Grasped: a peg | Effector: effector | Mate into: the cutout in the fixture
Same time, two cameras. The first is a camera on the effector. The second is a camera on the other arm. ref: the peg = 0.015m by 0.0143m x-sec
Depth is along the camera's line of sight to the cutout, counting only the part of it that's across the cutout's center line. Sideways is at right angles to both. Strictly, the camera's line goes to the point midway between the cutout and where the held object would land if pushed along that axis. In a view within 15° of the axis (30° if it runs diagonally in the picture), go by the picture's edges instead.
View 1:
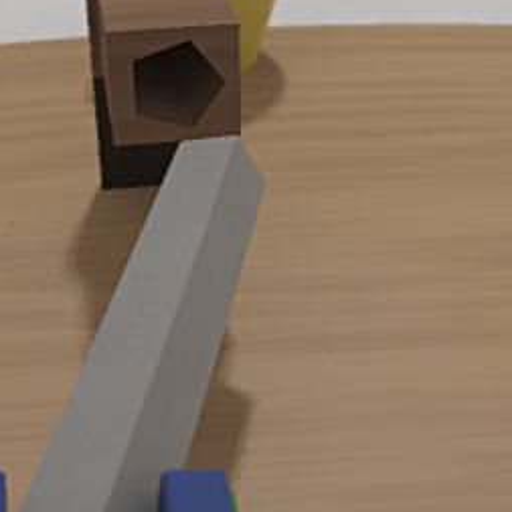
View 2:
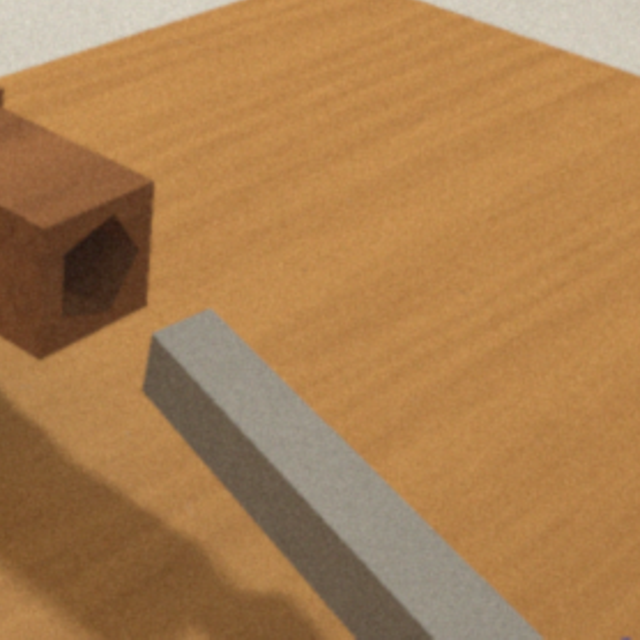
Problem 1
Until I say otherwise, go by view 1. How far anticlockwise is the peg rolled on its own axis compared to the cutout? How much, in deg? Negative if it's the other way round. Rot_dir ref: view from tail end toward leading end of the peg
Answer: -6

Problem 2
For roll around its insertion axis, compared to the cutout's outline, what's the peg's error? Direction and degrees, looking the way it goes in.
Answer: Clockwise 6°

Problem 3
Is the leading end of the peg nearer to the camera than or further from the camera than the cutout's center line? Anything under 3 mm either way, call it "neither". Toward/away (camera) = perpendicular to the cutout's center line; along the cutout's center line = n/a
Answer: Further

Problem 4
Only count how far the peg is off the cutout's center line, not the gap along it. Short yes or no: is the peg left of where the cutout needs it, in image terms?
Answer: No

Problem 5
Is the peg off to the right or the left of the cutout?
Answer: It's off to the right.

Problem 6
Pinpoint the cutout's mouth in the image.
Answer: (175,85)

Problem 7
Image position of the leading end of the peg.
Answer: (217,173)

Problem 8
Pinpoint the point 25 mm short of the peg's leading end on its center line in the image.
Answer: (187,259)

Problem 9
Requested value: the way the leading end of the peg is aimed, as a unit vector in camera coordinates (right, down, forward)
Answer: [0.31, -0.66, 0.68]

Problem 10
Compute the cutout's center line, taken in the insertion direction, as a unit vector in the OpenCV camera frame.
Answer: [0.00, -0.66, 0.75]

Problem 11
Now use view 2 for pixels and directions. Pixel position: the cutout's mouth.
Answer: (97,269)

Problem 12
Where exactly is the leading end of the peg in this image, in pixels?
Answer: (186,356)

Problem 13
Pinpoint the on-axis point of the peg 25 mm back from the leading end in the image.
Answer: (283,460)

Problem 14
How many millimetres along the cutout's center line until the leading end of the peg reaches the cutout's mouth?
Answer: 13.3 mm

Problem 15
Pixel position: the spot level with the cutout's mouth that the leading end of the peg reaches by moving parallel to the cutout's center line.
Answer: (118,317)

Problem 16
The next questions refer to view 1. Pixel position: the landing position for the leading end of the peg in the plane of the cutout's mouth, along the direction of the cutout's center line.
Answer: (206,136)
